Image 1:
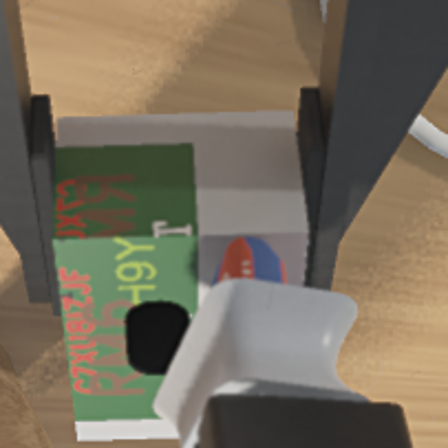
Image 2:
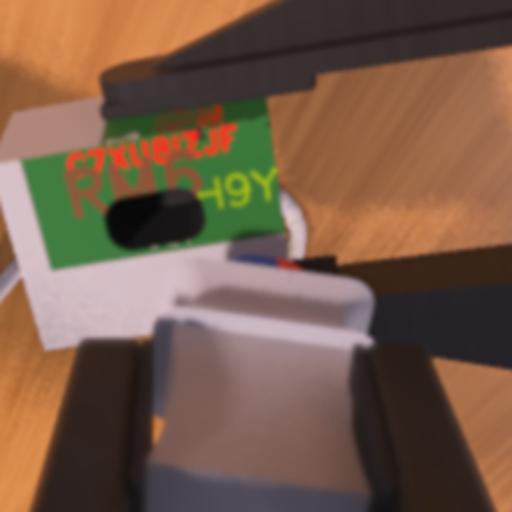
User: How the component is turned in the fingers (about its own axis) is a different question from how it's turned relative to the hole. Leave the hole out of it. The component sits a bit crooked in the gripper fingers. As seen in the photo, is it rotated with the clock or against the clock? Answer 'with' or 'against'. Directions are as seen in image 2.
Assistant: with

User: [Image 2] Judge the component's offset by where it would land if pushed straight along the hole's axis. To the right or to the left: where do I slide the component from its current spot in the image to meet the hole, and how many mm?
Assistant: To the left, 15.8 mm

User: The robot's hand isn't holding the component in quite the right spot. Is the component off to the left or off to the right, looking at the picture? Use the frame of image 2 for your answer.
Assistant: It's off to the right.

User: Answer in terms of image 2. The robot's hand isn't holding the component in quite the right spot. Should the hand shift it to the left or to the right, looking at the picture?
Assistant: It should shift it to the left.

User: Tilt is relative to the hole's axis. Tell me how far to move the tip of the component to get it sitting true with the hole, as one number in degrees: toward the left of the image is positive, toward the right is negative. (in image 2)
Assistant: 5°

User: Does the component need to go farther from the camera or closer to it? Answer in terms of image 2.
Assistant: Closer to the camera, by 8.1 mm.

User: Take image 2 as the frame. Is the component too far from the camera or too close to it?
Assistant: Too far from the camera, by 8.1 mm.

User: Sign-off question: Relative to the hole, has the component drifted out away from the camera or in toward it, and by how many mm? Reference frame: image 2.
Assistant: Out away from the camera, 8.1 mm

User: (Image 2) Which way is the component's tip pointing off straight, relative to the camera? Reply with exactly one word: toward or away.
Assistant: toward

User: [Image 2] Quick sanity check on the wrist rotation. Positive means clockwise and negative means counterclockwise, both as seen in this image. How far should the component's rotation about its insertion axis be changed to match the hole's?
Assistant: -17°
